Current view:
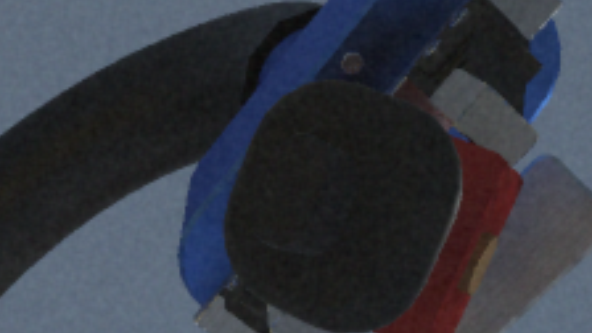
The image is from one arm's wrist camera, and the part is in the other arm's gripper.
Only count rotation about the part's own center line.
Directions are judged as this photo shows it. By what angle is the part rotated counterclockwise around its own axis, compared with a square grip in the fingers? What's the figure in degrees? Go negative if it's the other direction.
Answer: 20.4

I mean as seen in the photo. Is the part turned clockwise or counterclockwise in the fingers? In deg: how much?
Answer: 20.4 degrees counterclockwise

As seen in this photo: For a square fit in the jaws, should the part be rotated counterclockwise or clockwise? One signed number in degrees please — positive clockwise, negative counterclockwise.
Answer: 20.4

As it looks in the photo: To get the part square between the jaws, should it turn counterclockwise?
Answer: no
